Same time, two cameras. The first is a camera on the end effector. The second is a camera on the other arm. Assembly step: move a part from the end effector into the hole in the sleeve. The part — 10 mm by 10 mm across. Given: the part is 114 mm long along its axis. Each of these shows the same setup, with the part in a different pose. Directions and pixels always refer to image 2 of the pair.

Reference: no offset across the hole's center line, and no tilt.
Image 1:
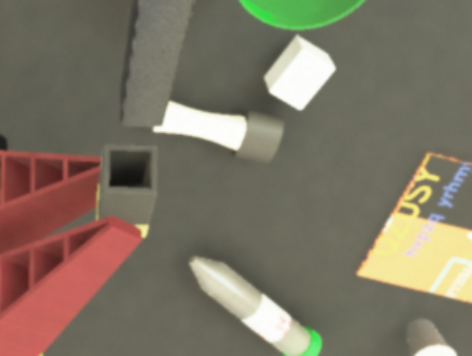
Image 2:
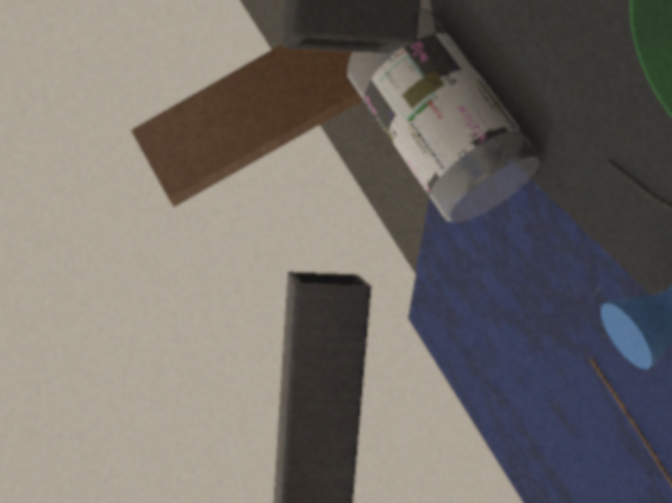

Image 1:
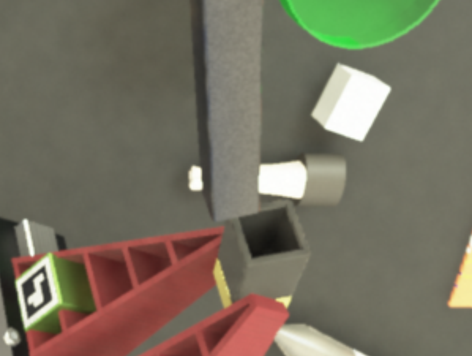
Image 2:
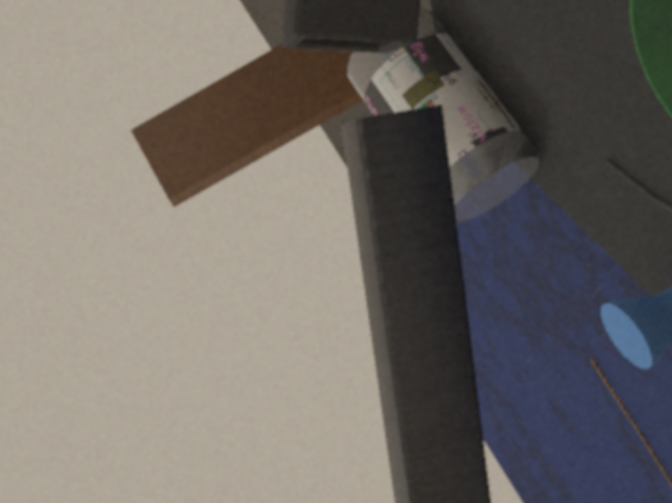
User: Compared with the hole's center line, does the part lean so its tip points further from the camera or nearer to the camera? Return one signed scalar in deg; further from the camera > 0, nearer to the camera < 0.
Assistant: 2
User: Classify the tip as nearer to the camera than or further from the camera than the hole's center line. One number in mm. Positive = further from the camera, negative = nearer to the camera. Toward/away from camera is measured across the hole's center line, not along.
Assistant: -8
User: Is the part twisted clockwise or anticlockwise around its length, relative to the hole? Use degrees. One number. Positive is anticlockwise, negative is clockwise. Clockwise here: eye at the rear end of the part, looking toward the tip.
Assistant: 0
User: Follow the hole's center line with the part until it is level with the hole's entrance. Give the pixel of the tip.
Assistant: (396, 39)
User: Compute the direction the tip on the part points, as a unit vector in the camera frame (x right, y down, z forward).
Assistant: [-0.16, -0.98, -0.15]

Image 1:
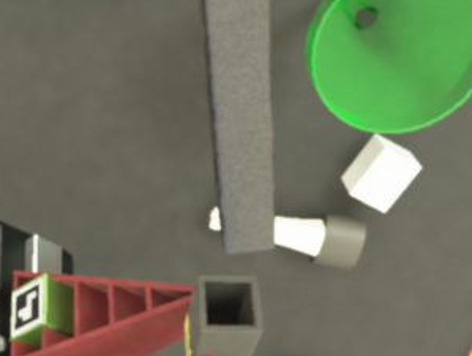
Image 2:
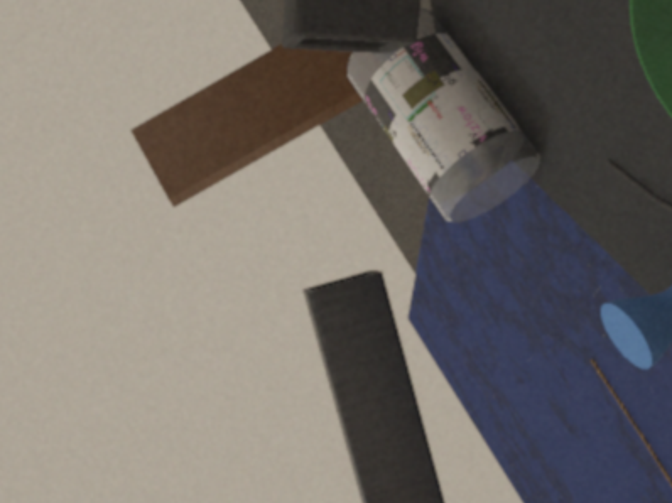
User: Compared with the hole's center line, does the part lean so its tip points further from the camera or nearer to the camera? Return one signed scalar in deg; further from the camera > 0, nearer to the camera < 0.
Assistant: 6
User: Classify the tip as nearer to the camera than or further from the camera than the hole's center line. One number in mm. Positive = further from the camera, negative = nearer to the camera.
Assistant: 0
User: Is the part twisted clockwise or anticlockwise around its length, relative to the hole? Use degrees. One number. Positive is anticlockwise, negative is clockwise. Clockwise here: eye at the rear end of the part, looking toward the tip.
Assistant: 3
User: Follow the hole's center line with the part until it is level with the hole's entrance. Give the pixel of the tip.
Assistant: (358, 45)
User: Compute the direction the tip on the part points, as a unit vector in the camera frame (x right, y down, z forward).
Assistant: [-0.27, -0.96, -0.06]
